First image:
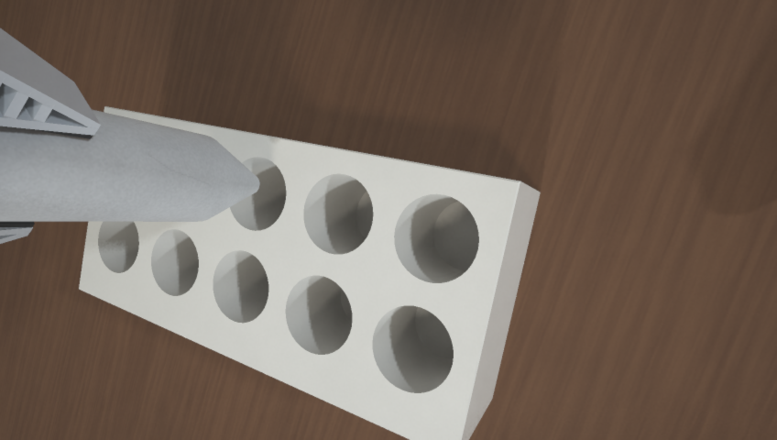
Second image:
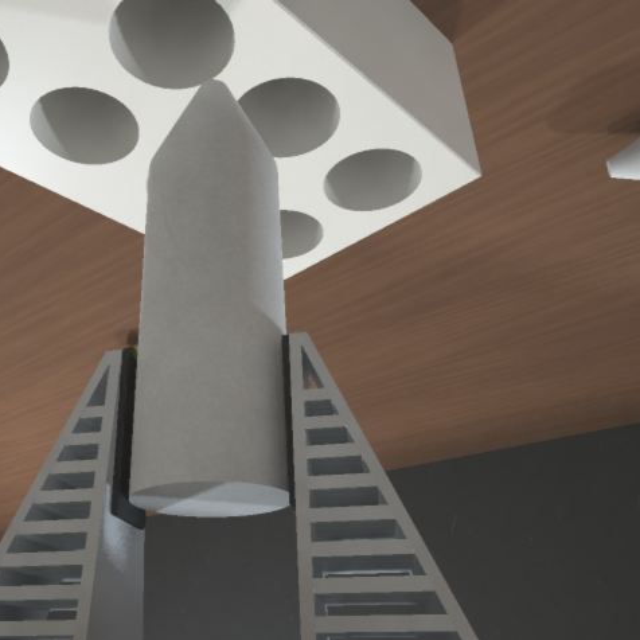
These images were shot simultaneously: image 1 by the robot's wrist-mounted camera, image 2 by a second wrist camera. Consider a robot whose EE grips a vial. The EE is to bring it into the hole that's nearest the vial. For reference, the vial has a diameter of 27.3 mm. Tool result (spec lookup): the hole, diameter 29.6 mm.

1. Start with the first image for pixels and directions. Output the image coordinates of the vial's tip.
(252, 184)

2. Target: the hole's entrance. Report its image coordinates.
(256, 193)

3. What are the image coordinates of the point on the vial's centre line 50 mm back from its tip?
(120, 169)

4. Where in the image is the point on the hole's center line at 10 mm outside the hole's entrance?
(238, 192)

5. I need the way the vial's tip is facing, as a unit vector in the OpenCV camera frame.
[0.41, 0.00, 0.91]

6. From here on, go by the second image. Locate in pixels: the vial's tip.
(213, 91)

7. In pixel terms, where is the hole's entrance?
(172, 40)

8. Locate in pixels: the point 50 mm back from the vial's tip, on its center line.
(212, 279)

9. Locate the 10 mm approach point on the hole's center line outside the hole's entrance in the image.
(170, 71)

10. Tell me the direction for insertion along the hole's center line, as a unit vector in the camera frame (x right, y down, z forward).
[0.00, -0.89, 0.45]

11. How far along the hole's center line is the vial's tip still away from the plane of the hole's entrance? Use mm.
13.4 mm

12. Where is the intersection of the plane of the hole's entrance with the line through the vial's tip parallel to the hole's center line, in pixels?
(214, 50)

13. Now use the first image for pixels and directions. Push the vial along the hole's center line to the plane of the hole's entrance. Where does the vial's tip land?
(275, 186)

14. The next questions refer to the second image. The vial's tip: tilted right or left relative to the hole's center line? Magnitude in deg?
0.0°

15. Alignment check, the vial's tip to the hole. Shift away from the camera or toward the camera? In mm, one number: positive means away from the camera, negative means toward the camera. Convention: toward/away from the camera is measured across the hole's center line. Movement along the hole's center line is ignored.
-2.0

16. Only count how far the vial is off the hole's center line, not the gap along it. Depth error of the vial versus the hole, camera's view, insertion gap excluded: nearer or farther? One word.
farther
